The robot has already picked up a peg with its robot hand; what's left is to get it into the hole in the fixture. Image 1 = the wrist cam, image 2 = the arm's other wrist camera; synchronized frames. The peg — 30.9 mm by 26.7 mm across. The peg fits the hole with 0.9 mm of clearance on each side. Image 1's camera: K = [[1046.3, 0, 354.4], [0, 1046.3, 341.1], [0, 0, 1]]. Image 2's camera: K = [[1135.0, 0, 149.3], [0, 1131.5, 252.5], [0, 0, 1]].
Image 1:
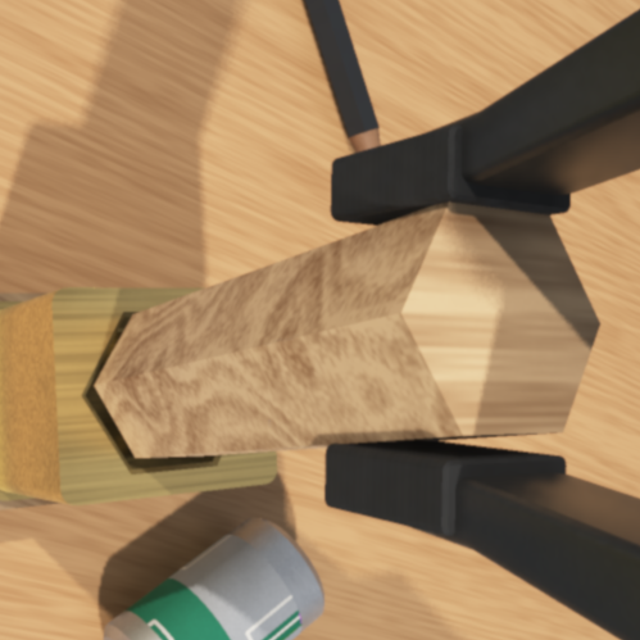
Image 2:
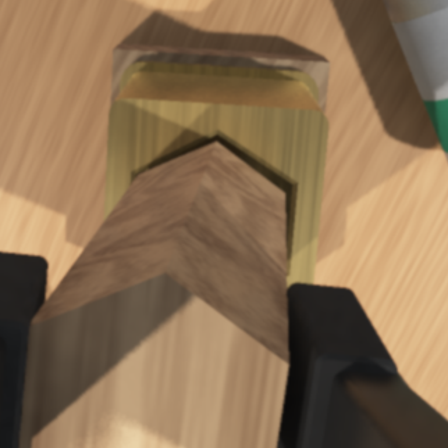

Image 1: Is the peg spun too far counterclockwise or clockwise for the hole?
Clockwise

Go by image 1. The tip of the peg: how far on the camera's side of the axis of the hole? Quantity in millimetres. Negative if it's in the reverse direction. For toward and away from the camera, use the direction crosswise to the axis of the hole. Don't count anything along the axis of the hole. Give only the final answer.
0.0

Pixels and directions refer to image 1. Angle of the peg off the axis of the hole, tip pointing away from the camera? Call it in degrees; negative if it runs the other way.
-1

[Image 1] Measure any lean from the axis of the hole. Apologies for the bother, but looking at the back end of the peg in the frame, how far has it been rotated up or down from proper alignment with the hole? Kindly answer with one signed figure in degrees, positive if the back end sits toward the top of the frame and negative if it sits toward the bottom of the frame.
+3°

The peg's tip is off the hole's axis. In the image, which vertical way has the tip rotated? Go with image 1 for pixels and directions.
Down
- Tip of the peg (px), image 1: (172, 385)
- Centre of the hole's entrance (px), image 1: (171, 390)
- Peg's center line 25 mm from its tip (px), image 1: (233, 373)
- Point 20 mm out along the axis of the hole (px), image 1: (216, 387)
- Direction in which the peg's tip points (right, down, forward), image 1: [-0.56, 0.12, 0.82]
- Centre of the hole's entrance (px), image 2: (211, 223)
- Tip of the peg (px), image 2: (206, 225)
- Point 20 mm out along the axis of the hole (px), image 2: (209, 251)
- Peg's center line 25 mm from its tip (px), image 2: (196, 257)
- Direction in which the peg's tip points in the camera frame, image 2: [0.11, -0.23, 0.97]
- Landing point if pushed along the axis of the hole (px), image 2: (206, 223)
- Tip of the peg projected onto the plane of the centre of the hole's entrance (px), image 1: (170, 386)

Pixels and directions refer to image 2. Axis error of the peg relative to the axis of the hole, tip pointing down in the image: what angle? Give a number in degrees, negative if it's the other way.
1

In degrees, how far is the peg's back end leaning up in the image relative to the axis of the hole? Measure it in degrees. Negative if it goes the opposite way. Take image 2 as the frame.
1

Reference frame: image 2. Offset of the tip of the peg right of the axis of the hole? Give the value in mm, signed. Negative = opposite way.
-0.9

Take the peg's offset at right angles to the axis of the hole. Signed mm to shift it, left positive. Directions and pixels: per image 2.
-0.9 mm
